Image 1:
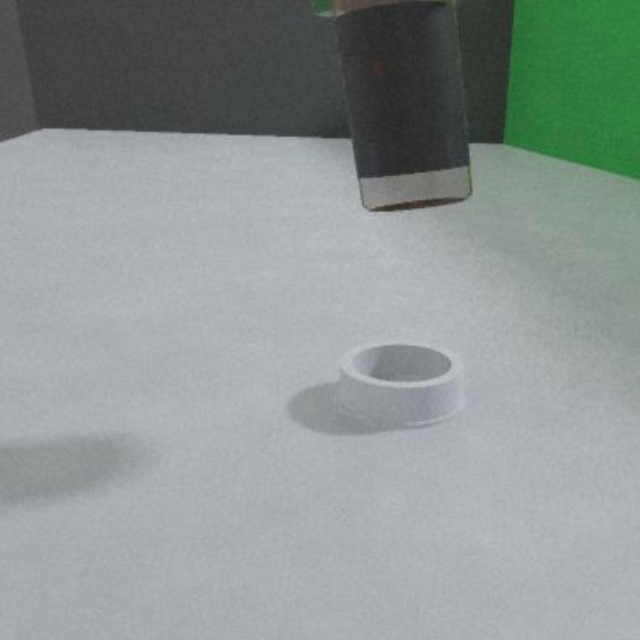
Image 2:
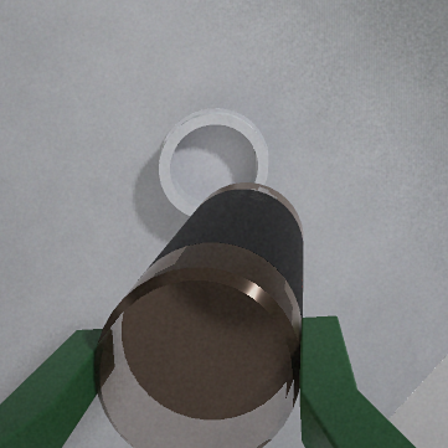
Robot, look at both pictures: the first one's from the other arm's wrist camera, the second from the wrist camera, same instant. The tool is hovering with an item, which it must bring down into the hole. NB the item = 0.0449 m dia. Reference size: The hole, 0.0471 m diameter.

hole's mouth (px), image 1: [402, 362]
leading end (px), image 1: [418, 204]
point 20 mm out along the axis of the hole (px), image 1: [403, 321]
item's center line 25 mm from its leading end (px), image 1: [409, 138]
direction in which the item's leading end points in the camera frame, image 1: [0.11, 0.93, 0.34]
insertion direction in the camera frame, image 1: [-0.05, 0.91, 0.41]
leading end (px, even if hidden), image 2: [246, 237]
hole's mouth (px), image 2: [214, 167]
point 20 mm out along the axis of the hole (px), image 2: [214, 174]
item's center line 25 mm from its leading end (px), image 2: [237, 263]
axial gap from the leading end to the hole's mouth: 75.8 mm
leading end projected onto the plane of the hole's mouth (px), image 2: [239, 192]
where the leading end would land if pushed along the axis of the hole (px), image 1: [412, 378]
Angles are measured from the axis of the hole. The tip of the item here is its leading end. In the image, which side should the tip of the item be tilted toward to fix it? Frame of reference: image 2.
Left
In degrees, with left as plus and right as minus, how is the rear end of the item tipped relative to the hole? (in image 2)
+10.3°
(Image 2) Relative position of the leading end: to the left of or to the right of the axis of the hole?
right
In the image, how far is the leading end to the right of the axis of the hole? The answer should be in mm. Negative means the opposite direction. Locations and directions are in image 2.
13.2
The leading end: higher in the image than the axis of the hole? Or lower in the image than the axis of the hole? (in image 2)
lower
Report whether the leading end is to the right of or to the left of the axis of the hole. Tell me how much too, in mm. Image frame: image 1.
4.9 mm right
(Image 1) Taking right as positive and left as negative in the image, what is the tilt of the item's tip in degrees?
9.2°
